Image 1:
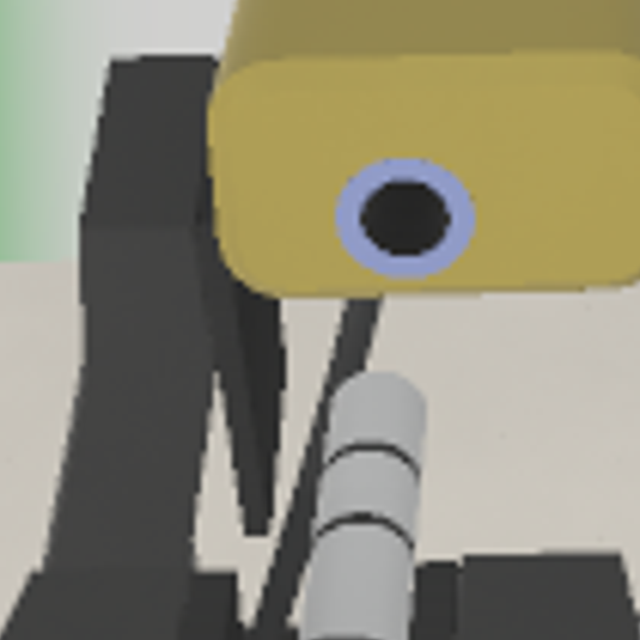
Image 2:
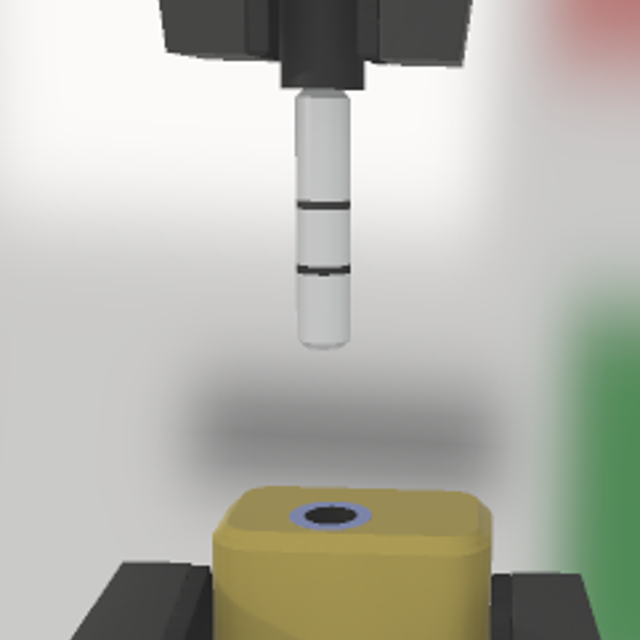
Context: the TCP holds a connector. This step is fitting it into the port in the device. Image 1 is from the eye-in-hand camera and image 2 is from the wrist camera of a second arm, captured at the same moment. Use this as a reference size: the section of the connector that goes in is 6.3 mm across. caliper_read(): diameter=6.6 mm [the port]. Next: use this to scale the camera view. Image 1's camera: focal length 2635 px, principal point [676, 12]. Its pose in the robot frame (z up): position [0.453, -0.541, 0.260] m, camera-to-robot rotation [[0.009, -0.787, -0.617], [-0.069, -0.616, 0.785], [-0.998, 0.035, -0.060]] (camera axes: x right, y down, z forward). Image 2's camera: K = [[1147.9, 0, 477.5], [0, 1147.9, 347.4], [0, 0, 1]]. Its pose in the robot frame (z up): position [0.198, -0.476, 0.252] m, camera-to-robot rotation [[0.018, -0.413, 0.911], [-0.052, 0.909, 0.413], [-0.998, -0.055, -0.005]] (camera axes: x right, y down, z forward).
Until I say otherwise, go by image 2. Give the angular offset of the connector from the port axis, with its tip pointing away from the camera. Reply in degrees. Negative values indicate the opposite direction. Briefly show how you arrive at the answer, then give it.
If it were straight, the connector would be seen about 78° from end-on
It's seen about 78° from end-on
Its rear end leans 78 - 78 = 0°
Final answer: 0

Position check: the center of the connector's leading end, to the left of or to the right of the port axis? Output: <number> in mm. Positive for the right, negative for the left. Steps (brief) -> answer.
Tip at [323, 346], port at [330, 515]
Gap along the axis ≈ 21.9 mm
Pushed straight in, it lands at [323, 519]
Its miss has a component of 6.9 px to the left
Scale that way ≈ 8.12 px/mm
Offset = 6.9 / 8.12 = 0.8 mm
Final answer: -0.8
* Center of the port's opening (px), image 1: [405, 218]
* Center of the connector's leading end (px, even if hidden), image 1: [380, 402]
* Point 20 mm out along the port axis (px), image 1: [390, 367]
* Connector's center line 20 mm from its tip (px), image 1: [358, 591]
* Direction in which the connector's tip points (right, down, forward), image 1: [-0.04, -0.43, 0.90]
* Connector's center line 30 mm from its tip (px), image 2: [322, 89]
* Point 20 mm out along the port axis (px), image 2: [331, 359]
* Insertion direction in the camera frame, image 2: [-0.03, 0.98, 0.20]
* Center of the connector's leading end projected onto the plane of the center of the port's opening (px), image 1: [397, 236]
